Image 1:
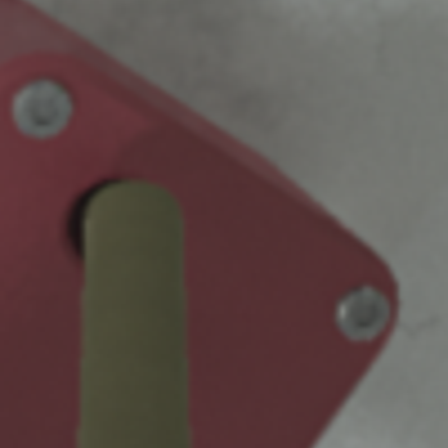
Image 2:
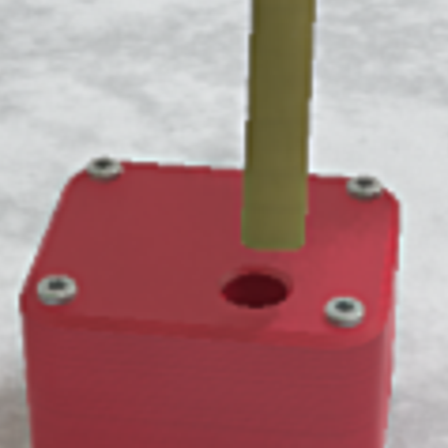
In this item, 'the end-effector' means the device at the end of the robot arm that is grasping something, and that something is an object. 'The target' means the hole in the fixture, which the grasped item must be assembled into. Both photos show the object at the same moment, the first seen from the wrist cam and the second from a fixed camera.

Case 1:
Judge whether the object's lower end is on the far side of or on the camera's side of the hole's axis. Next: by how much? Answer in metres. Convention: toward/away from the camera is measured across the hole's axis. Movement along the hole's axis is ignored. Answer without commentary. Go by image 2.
0.003 m to the camera's side
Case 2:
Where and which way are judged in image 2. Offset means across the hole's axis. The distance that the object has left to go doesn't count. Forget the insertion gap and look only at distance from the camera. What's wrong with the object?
Too close to the camera.
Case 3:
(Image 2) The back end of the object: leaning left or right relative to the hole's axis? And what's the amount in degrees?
2° right
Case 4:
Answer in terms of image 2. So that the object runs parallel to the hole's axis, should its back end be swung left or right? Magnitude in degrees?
2° left
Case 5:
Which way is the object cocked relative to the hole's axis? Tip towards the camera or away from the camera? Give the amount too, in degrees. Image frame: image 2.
25° towards
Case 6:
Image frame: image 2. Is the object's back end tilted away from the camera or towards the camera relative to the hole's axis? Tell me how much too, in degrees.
25° away
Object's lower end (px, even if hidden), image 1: (134, 214)
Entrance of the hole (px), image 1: (115, 226)
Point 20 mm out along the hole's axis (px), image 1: (177, 303)
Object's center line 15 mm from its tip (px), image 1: (134, 332)
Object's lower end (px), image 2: (272, 247)
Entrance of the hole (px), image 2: (255, 286)
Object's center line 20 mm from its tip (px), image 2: (279, 90)
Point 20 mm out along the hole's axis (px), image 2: (255, 153)
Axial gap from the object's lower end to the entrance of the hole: 0.008 m
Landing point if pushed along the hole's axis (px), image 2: (271, 299)
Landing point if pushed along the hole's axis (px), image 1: (111, 187)
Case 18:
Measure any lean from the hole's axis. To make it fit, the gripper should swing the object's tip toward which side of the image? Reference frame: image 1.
Left
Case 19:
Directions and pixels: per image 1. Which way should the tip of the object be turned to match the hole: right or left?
Left
